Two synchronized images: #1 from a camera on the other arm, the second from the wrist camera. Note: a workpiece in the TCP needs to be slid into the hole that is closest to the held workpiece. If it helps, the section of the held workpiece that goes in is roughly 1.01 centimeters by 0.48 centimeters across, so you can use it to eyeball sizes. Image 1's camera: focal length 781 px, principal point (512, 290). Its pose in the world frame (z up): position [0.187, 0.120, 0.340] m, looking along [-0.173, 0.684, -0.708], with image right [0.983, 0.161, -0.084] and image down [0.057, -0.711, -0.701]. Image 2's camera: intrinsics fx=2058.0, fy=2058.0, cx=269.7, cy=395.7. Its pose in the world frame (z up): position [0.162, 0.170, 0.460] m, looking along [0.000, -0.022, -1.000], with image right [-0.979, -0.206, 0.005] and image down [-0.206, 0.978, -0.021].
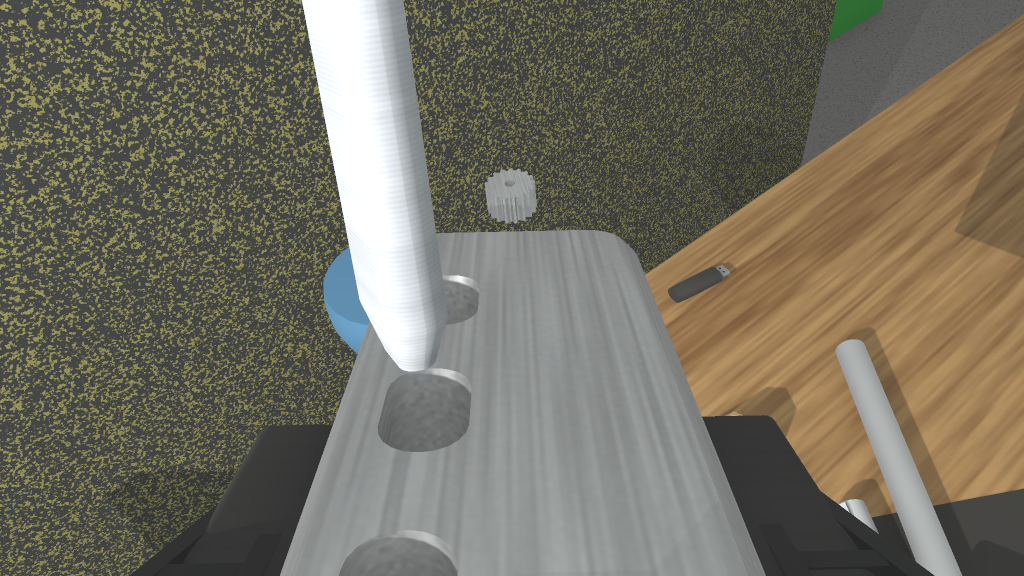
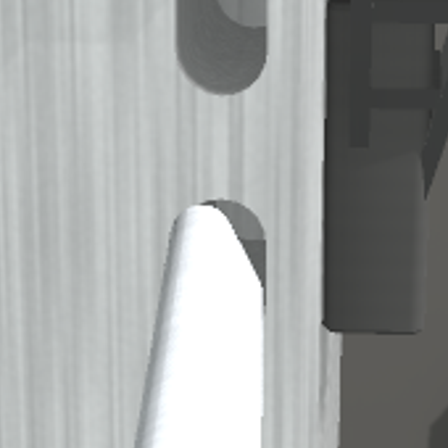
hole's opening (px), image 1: (426, 406)
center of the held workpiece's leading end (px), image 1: (409, 353)
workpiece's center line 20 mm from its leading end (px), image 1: (365, 89)
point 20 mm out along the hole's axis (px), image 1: (408, 180)
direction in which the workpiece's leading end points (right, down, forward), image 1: [0.09, 0.90, 0.42]
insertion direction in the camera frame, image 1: [0.02, 0.91, 0.42]
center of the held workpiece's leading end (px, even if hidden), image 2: (217, 251)
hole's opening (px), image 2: (221, 273)
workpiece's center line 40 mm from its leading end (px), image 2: (203, 421)
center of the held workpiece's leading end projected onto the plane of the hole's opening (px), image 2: (226, 227)
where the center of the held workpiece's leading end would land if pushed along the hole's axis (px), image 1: (416, 434)
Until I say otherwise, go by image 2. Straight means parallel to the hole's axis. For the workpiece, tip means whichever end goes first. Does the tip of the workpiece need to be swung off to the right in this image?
Yes.
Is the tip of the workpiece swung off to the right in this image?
No.
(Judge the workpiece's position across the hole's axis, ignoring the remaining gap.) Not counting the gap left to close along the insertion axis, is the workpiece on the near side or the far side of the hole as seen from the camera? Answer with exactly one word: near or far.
near
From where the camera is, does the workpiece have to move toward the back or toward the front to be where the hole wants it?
back
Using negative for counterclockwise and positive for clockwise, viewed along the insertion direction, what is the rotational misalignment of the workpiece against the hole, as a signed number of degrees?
-27°
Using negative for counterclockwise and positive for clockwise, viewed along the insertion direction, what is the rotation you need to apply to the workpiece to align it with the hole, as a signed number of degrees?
+27°
